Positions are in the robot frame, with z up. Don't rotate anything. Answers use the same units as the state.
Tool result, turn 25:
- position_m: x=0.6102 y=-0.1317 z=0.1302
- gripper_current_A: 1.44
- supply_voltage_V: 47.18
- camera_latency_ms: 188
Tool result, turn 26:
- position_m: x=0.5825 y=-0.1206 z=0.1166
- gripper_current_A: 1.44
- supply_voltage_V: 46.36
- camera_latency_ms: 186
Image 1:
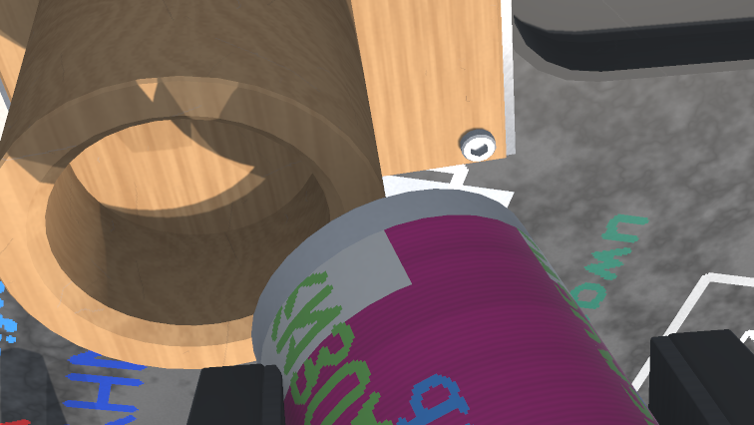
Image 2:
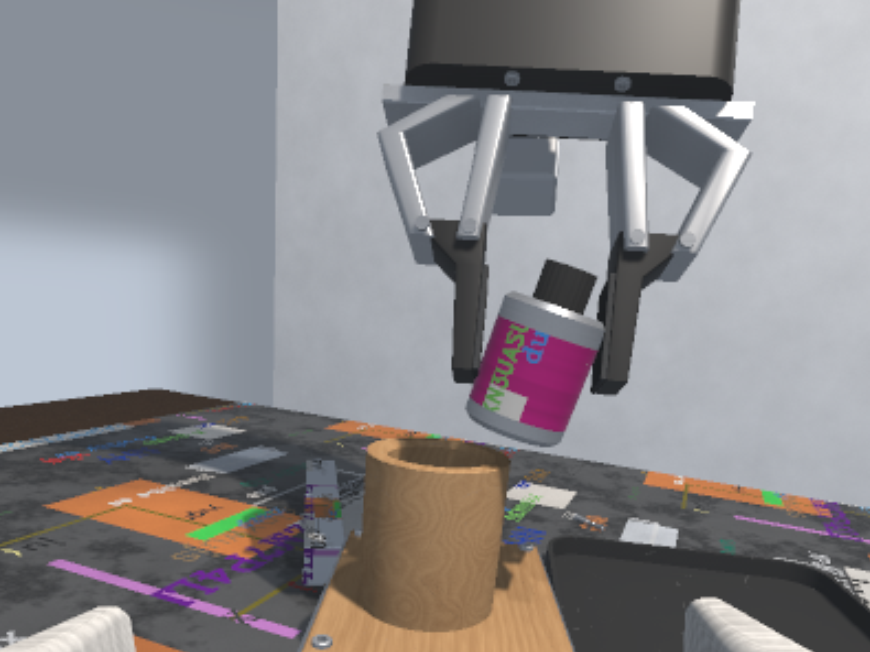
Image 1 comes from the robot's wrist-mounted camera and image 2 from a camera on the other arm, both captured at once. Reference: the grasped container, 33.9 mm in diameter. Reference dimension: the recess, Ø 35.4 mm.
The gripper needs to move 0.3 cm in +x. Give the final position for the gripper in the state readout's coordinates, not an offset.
x=0.5855 y=-0.1206 z=0.1166
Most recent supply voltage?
46.36 V
